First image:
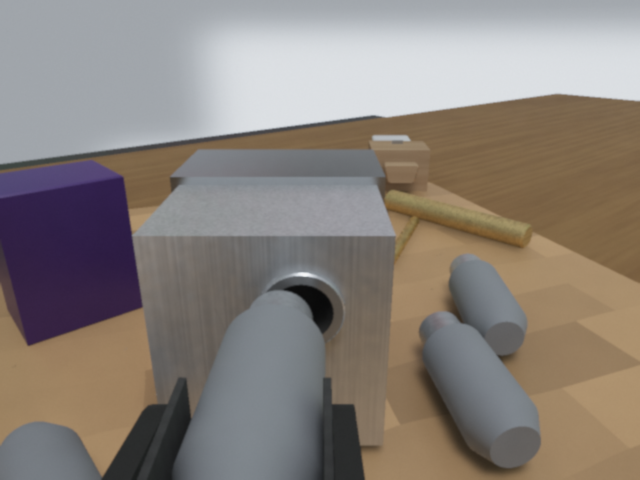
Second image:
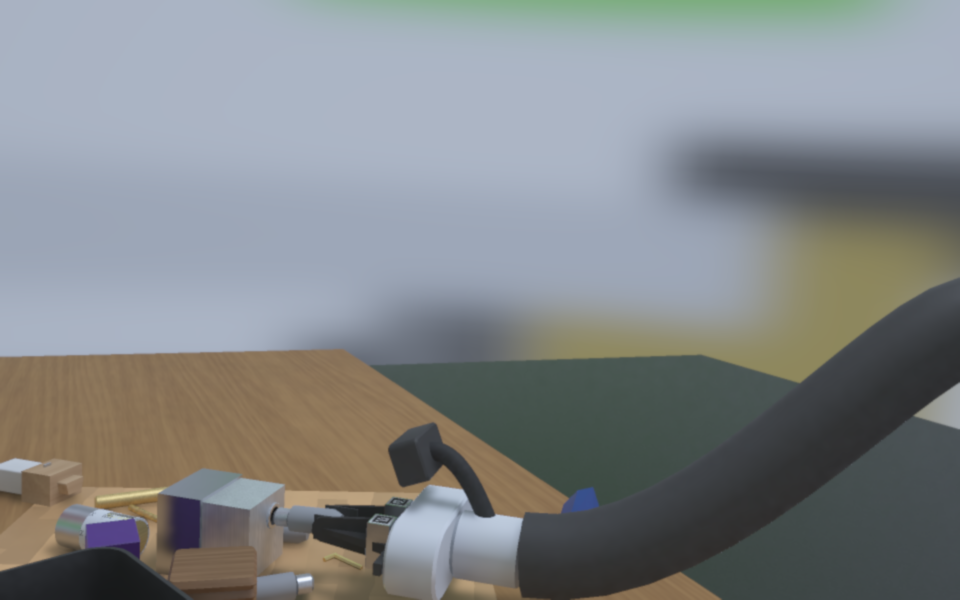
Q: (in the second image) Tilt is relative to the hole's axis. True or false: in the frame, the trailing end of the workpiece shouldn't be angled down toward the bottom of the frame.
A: False
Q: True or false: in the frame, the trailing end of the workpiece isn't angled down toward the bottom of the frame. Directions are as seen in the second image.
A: True
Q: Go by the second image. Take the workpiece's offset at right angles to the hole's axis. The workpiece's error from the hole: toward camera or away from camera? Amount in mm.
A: Toward camera, 4.5 mm.
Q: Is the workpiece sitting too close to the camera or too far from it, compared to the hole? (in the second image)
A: Too close
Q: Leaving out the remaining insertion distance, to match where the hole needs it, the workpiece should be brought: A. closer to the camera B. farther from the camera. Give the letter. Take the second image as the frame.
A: B
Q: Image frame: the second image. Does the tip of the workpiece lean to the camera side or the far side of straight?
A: It leans to the far side, by 2°.
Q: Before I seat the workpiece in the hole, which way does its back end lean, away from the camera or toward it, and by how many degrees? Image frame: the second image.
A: Toward the camera, by 2 degrees.
